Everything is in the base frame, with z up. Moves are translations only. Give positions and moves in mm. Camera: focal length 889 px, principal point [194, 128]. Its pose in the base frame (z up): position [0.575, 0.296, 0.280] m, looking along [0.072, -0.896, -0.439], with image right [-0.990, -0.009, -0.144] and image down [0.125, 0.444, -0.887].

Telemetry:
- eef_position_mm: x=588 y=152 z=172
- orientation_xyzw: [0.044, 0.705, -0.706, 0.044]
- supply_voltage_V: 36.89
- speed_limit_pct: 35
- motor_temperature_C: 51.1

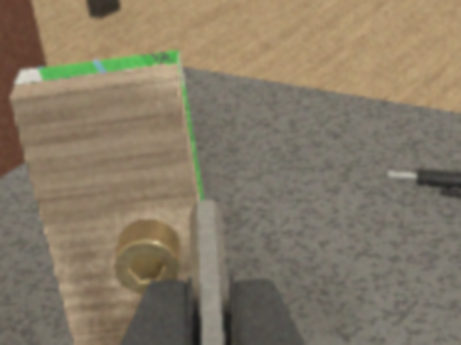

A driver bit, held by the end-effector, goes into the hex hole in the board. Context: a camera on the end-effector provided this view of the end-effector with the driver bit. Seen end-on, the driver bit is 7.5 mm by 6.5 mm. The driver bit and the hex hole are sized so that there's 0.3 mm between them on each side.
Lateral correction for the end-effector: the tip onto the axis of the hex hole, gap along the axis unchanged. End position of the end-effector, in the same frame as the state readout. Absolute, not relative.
x=604 y=152 z=158
